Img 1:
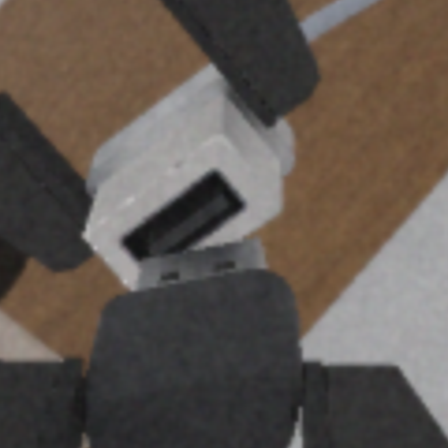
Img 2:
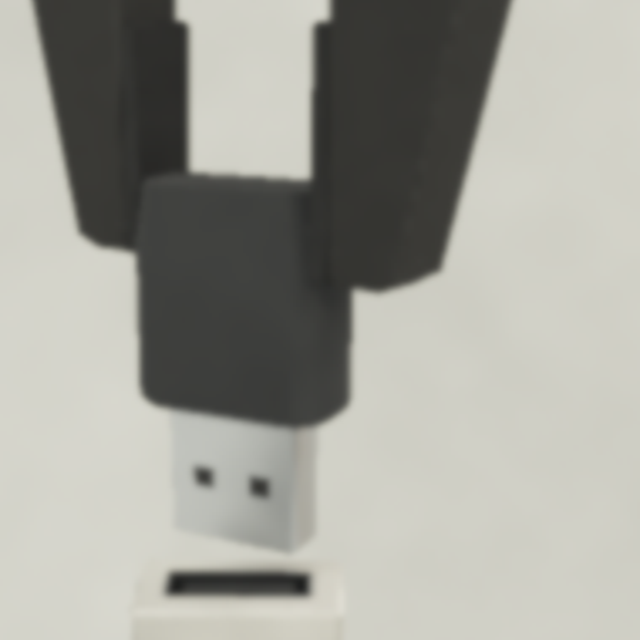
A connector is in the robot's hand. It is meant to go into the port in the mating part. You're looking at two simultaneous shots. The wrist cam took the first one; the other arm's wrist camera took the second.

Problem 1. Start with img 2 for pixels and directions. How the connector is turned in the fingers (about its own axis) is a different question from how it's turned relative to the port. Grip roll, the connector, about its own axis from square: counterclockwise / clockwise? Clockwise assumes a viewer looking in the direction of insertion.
Counterclockwise
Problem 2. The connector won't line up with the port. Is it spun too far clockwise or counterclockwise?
It's spun 25.5° too far clockwise.
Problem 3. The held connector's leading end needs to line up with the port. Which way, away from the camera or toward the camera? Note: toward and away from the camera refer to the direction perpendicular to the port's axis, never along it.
Toward
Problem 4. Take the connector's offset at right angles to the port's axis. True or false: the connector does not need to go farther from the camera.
True
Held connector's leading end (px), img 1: (204, 267)
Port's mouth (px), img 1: (181, 223)
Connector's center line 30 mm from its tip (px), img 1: (189, 426)
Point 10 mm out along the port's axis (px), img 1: (175, 264)
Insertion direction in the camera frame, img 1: [0.00, -0.38, 0.92]
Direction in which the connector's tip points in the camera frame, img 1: [0.00, -0.39, 0.92]
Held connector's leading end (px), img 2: (244, 533)
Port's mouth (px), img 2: (238, 584)
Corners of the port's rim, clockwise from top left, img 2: (169, 571), (310, 572), (310, 597), (164, 596)
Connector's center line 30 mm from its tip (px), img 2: (243, 191)
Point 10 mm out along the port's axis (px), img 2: (237, 475)
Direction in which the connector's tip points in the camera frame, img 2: [-0.01, 0.89, 0.46]
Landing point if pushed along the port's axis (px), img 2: (244, 562)
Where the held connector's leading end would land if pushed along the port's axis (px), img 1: (205, 256)
